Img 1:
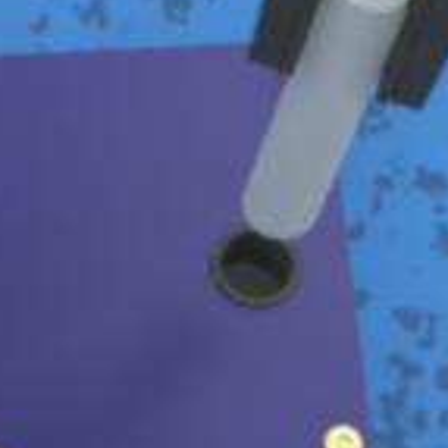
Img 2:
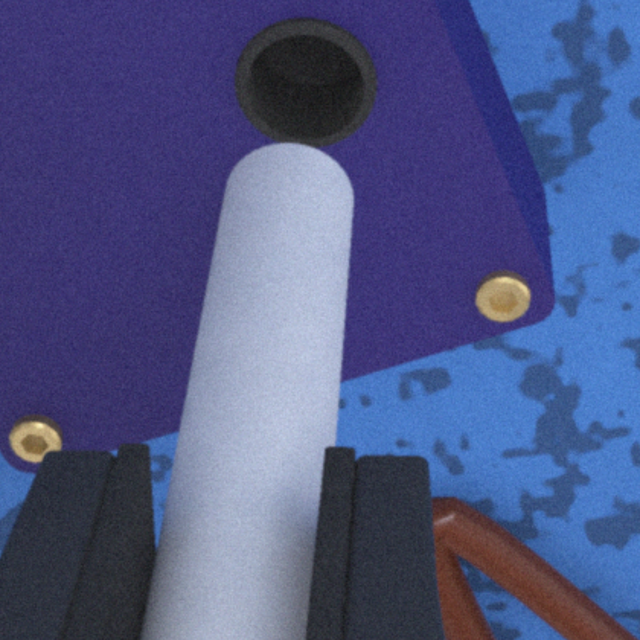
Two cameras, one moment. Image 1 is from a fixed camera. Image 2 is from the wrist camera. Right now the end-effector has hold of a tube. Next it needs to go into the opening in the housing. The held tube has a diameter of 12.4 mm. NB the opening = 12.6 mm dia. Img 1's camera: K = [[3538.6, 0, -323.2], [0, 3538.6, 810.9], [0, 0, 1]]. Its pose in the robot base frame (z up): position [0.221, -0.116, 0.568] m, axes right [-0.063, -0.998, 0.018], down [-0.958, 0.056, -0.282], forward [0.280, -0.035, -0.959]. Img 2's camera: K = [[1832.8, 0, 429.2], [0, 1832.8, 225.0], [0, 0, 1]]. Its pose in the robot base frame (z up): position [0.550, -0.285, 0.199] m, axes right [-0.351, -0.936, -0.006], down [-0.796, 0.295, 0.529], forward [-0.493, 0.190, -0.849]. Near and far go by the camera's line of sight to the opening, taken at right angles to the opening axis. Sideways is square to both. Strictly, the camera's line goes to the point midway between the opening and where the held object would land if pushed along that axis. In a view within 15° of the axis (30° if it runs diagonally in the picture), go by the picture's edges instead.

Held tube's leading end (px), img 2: (289, 199)
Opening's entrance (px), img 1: (256, 264)
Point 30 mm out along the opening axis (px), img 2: (284, 238)
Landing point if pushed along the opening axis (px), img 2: (304, 88)
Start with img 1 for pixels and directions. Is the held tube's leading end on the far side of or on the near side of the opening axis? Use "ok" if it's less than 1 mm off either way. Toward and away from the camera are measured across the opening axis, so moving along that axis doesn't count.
ok
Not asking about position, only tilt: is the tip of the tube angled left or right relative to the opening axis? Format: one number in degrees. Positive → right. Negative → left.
-0.1
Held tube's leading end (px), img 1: (280, 204)
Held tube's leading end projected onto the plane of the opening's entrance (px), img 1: (256, 264)
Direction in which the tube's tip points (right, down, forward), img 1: [-0.02, 0.28, 0.96]
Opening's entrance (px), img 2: (305, 88)
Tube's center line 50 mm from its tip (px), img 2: (242, 554)
